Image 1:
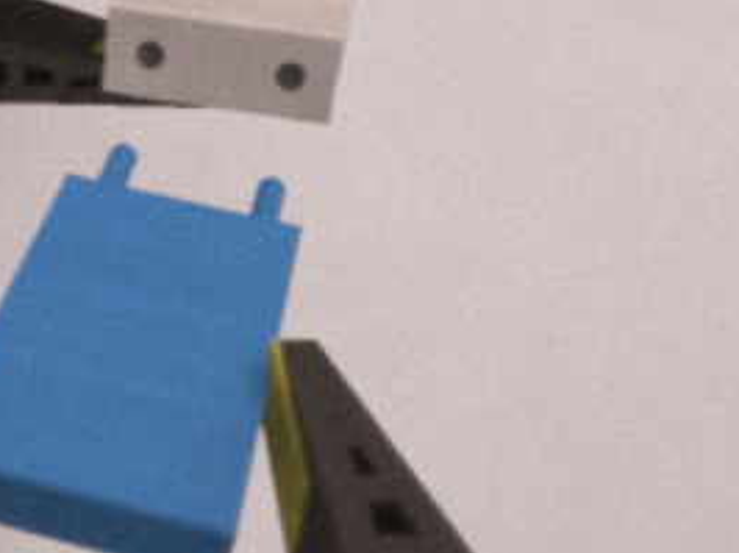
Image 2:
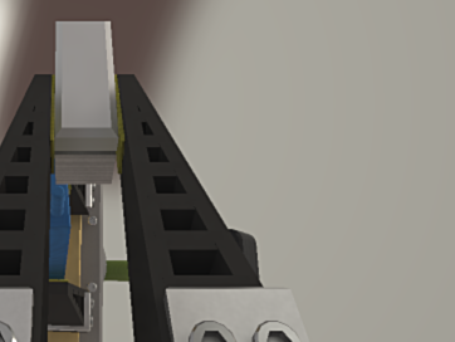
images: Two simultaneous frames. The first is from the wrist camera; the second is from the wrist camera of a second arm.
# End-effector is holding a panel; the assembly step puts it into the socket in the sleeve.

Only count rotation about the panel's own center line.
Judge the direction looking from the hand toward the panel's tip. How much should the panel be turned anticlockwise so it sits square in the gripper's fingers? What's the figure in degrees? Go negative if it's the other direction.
+5
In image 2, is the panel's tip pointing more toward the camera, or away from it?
Toward
